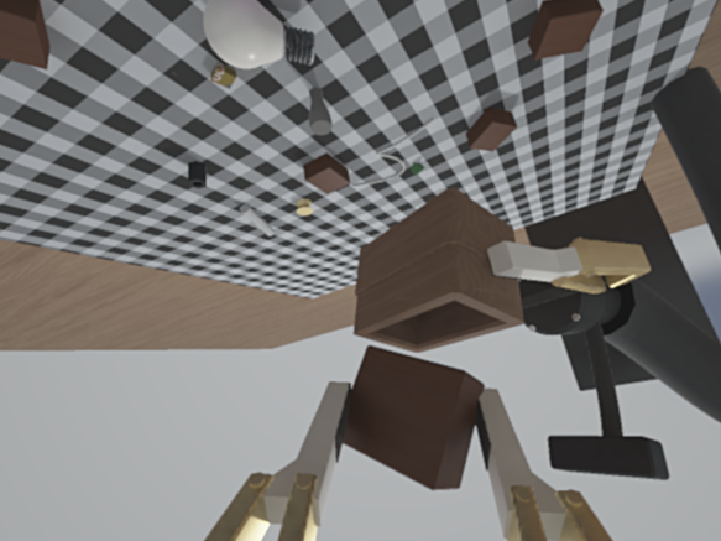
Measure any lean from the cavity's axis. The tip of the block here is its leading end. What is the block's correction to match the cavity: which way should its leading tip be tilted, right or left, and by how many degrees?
Left, 17 degrees

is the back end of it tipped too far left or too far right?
left

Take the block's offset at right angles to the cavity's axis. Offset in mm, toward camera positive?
4 mm

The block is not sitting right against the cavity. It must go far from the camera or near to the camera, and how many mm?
Far from the camera, by 4 mm.

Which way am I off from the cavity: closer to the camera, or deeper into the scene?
Closer to the camera.

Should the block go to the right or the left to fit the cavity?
It should go to the right.

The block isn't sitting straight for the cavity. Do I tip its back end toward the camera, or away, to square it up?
Toward

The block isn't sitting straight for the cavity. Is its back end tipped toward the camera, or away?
Away
